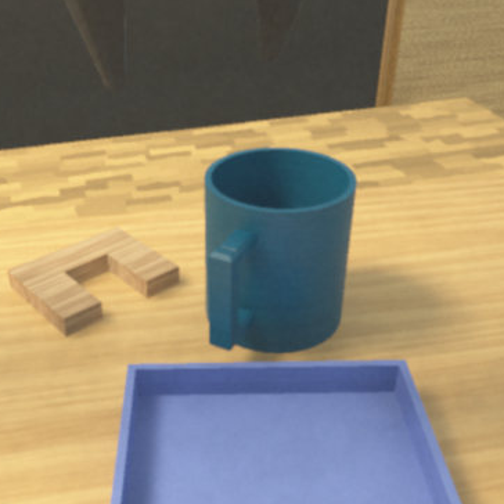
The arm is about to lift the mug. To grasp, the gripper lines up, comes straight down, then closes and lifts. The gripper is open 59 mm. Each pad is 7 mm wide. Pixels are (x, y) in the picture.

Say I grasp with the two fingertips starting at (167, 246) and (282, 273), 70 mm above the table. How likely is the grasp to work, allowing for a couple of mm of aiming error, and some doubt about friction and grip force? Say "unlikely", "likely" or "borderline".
borderline
